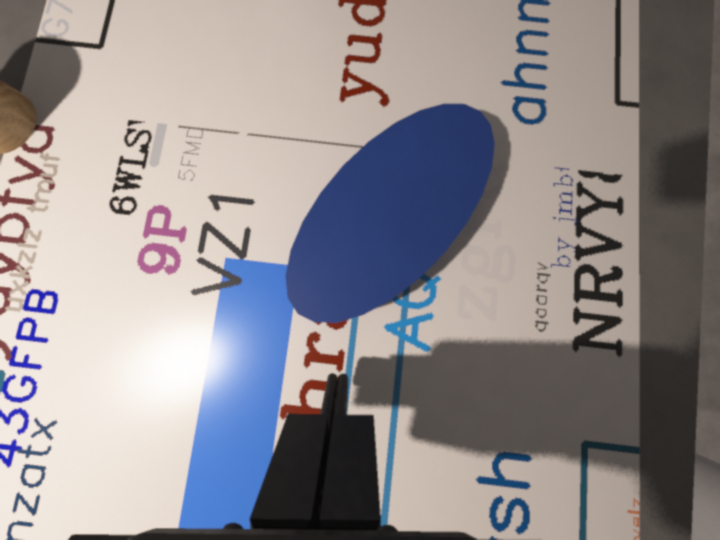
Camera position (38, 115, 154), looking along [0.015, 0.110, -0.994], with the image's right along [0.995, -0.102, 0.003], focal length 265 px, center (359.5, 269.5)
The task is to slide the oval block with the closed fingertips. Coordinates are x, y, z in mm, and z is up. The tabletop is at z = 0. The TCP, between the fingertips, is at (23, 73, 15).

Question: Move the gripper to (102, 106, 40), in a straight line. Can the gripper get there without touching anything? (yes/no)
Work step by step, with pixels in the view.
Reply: Path of the gripper's tip: (338, 385) to (508, 303)
Height above the table: 15 mm to 40 mm
Nothing is in the way.
Answer: yes
